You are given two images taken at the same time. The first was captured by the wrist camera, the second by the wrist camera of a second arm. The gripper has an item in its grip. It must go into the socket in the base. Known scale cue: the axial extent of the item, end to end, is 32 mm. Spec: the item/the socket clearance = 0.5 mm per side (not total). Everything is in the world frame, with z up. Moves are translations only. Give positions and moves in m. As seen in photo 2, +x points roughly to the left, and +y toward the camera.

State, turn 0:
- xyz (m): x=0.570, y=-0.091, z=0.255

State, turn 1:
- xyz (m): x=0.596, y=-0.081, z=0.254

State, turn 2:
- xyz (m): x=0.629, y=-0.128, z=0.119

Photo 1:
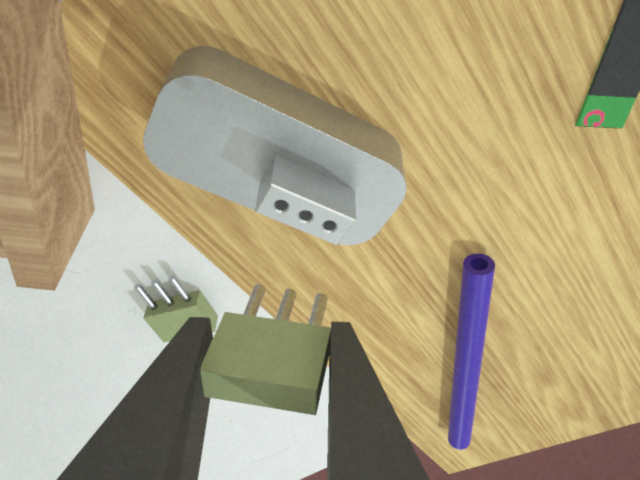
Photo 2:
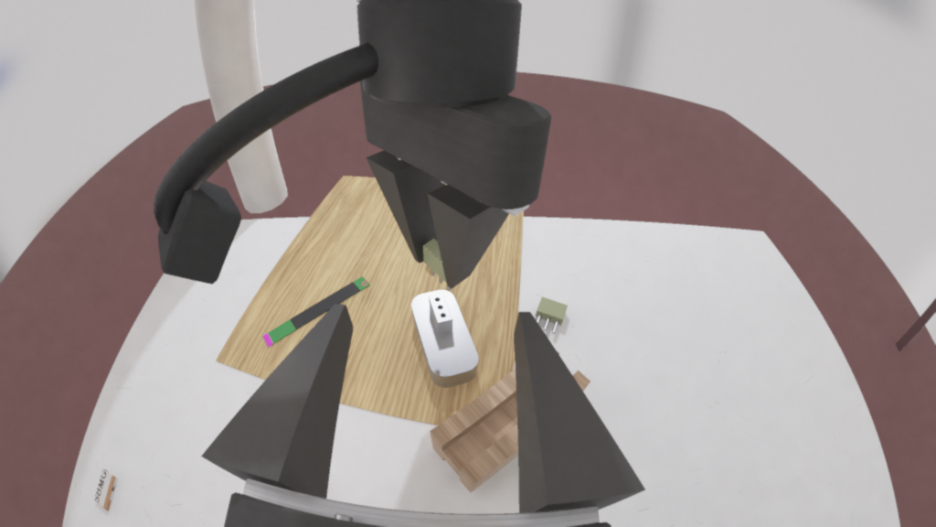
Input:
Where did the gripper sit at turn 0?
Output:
x=0.570, y=-0.091, z=0.255
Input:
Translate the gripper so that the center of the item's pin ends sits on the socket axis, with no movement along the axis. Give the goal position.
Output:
x=0.630, y=-0.130, z=0.119
